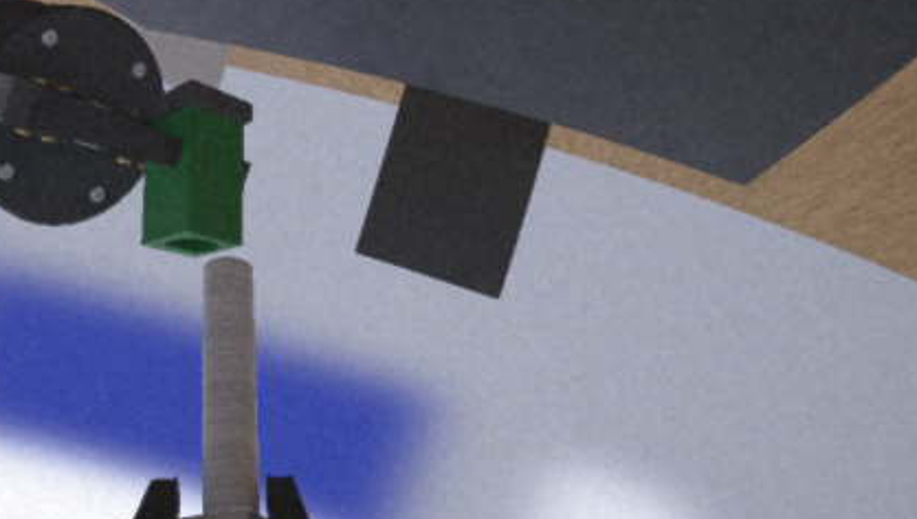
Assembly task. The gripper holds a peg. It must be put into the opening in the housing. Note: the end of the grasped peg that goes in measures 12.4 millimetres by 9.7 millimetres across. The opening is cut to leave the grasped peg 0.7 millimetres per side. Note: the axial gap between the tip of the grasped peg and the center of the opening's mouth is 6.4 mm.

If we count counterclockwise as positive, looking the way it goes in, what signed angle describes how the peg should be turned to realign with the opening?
18°
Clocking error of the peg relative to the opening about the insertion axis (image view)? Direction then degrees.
CW 18 deg
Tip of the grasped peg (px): (227, 271)
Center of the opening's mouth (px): (191, 246)
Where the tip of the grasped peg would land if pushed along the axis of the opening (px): (227, 245)
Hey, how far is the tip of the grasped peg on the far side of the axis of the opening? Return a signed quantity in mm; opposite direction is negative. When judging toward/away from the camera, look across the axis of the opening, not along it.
-1
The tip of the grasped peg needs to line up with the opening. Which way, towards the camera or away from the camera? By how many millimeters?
Away, 1 mm
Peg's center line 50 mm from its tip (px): (229, 469)
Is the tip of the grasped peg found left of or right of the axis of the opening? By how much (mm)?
Right, 9 mm
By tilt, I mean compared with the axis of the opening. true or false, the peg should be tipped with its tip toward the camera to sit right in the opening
true
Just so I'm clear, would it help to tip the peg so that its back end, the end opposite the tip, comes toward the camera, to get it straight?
No
